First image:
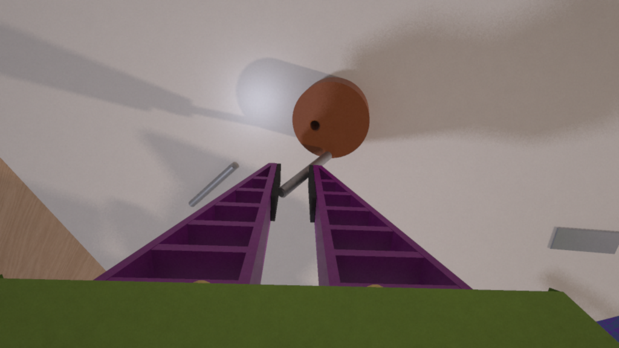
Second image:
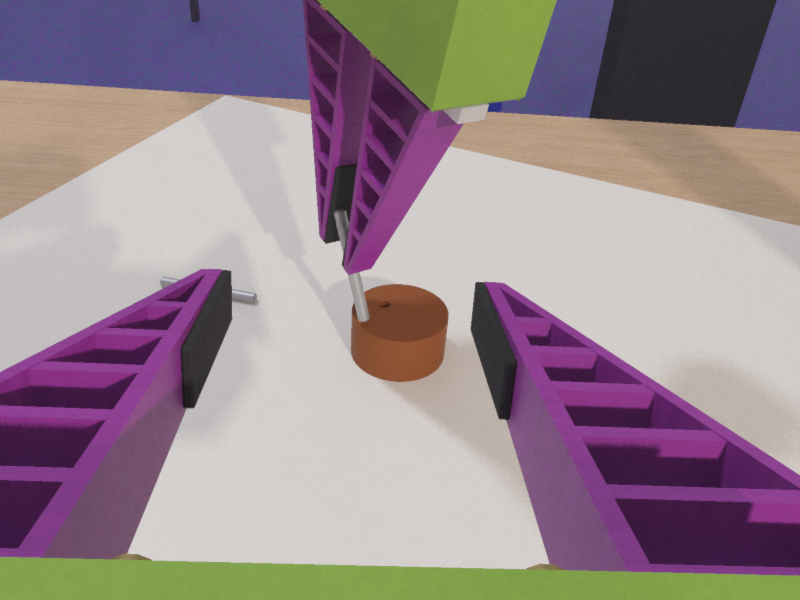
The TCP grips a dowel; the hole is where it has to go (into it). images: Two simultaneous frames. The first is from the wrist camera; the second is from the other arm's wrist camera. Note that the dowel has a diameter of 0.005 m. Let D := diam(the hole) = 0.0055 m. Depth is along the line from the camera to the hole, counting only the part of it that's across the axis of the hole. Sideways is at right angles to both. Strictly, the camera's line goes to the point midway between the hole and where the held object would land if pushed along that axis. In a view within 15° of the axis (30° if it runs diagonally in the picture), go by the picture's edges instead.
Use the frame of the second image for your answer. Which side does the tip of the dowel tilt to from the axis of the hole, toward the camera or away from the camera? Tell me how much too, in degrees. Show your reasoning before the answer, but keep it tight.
If it were straight, the dowel would be seen about 53° from end-on
It's seen about 68° from end-on
Its back end leans 68 - 53 = 15° away from the camera, so its tip points toward the camera
So: 15° toward
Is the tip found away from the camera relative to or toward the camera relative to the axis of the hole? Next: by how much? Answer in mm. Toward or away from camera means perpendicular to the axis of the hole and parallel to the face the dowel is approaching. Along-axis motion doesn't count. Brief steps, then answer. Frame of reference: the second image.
The second image: tip at (364, 320), hole at (384, 303)
The first image: tip at (328, 155), hole at (314, 125)
Let g be the gap along the axis, d the offset away from the second image's camera, and s the offset to the right in the second image
s ≈ -8.2 mm
In the second image it looks -7.8 mm out along the axis: 0.81 g + 0.58 d + 0.01 s = -7.8
In the first image it looks 15.0 mm across the axis (right is positive): -0.99 d + 0.13 s = 15.0
Solving: g = 2.1 mm, d = -16.2 mm
So: 16.2 mm toward
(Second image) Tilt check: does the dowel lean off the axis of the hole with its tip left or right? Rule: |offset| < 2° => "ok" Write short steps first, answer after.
Tip at (364, 320)
30 mm back along its center line: (349, 254)
If it were straight, that would be at (366, 261)
The difference has a component of 18.1 px left
At about 2.46 px/mm, that's 18.1 / 2.46 = 7.4 mm
Its back end leans asin(7.4 / 30) = 14° that way, so its tip points right
So: right
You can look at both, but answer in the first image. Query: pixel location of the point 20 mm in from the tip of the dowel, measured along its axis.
(311, 168)
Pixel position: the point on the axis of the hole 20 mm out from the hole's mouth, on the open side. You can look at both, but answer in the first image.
(308, 135)
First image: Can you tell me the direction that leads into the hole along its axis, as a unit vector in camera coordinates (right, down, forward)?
[0.14, -0.39, 0.91]
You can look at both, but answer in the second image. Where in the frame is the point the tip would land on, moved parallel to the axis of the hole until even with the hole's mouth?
(364, 324)
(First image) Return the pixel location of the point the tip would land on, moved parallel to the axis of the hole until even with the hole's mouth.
(328, 153)
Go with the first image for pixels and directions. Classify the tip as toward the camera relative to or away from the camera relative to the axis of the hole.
away
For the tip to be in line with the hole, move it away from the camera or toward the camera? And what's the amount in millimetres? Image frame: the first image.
12.1 mm toward
